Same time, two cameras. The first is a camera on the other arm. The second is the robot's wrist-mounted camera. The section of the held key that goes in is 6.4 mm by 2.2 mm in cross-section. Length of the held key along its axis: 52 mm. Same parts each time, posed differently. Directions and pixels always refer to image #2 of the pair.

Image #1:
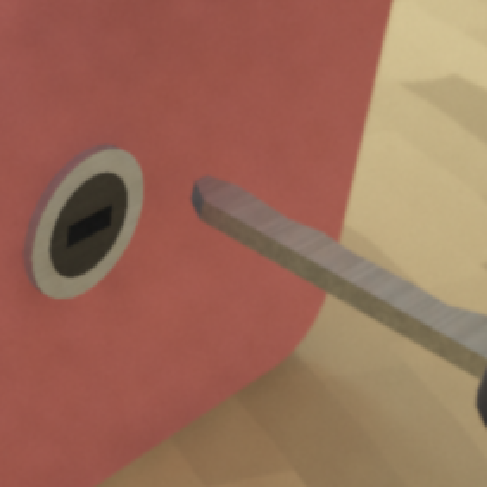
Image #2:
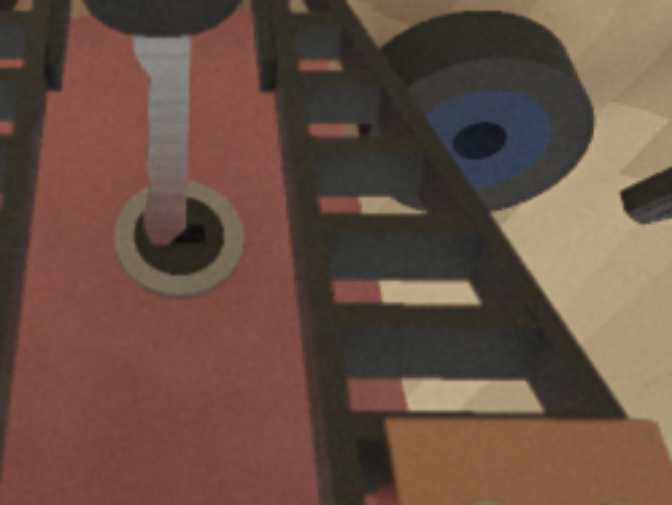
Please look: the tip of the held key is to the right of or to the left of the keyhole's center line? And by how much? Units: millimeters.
2 mm left
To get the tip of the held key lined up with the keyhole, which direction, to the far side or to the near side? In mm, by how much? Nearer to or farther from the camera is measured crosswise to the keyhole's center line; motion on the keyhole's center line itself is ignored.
9 mm to the far side
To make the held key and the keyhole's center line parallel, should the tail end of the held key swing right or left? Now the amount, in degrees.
0.7° left
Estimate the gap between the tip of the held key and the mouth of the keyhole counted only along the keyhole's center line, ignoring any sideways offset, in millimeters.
11

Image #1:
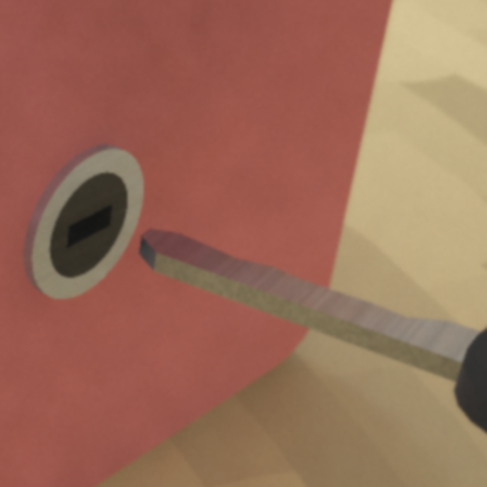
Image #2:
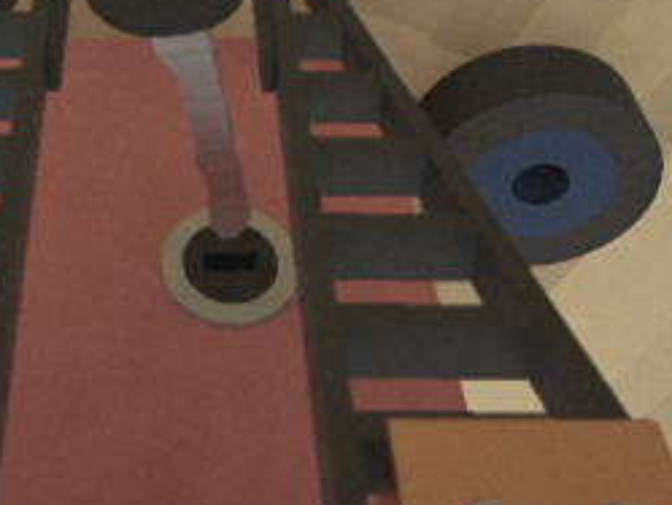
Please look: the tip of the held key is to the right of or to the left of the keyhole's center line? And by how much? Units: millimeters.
0 mm
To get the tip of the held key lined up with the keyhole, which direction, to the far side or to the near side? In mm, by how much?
1 mm to the far side
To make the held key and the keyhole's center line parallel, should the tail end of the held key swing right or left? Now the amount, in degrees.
11.4° right
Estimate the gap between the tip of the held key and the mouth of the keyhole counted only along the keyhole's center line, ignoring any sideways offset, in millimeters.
7

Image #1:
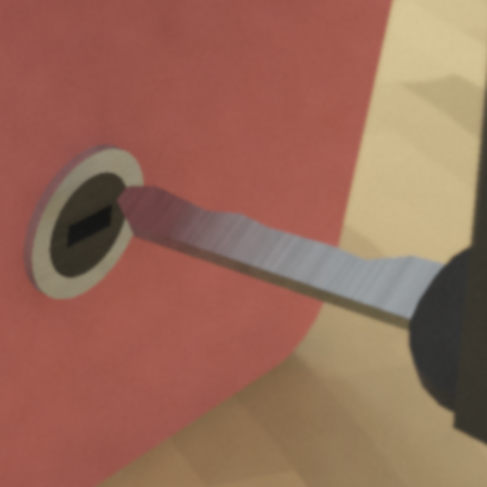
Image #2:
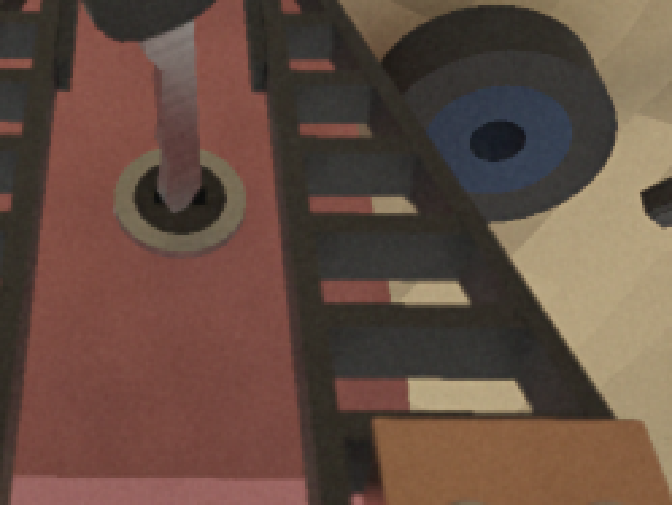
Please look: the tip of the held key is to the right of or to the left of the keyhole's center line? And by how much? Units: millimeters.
1 mm left
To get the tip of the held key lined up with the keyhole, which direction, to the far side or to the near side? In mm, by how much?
5 mm to the far side
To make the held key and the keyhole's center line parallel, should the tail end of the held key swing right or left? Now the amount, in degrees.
2.8° right
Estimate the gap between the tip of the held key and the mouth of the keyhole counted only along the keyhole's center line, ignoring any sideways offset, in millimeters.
4
